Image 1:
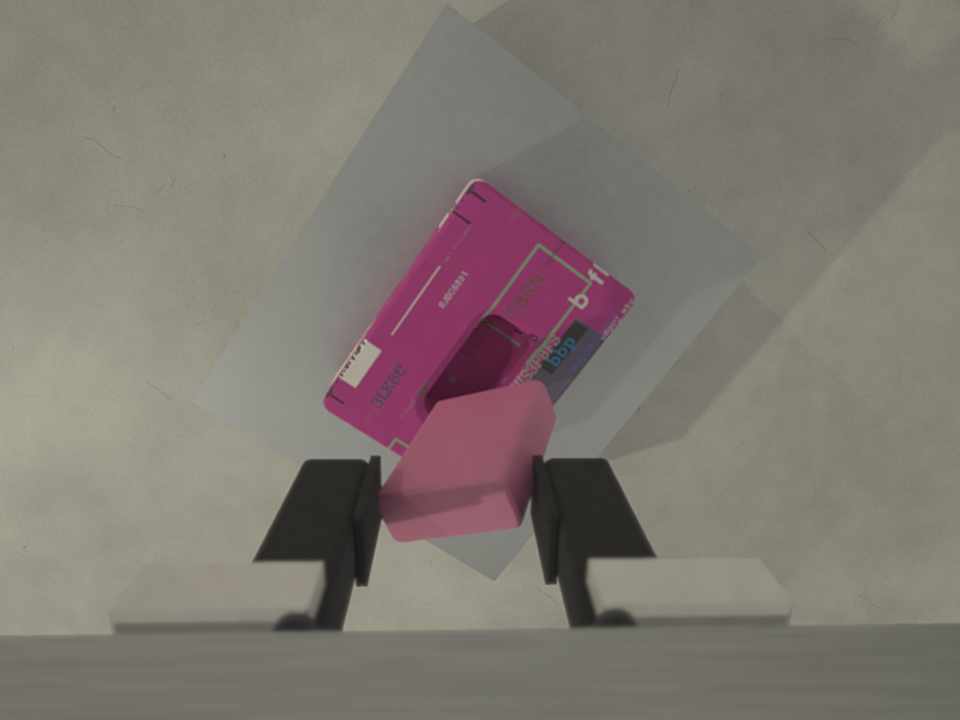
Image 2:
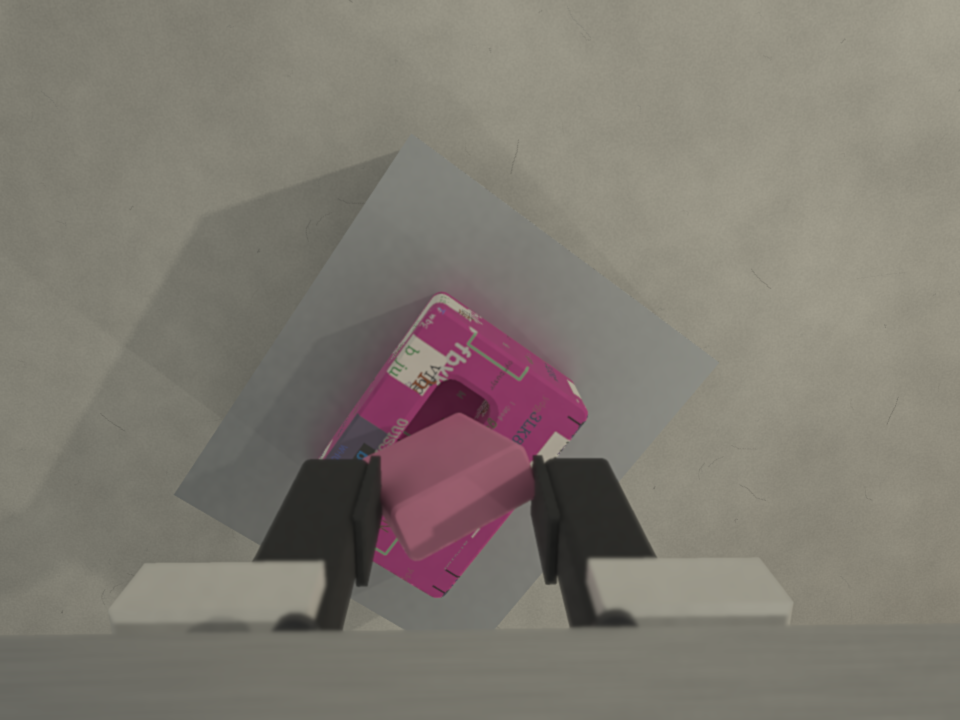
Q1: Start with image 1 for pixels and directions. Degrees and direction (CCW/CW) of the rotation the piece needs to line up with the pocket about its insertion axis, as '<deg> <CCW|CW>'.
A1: 34 CCW
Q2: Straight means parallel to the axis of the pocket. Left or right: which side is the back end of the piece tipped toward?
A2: Left
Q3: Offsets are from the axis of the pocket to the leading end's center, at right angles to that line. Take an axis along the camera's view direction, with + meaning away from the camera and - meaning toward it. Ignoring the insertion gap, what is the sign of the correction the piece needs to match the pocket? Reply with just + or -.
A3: -
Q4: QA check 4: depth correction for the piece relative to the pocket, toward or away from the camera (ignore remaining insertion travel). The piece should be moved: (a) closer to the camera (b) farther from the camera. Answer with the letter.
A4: a
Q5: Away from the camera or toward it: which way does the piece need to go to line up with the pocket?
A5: toward
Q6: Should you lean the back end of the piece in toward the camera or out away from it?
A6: toward
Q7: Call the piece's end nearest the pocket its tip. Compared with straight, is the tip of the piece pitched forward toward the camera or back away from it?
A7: The tip is pitched forward toward the camera.
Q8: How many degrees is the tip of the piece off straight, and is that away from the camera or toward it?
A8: 7°, toward the camera
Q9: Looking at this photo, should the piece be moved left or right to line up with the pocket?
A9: It should be moved left.
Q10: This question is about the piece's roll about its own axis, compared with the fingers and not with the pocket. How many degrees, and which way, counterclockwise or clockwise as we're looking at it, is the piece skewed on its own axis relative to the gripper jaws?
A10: 23 degrees counterclockwise
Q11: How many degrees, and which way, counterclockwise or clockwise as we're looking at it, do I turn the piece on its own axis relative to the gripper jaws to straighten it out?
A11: 23 degrees clockwise
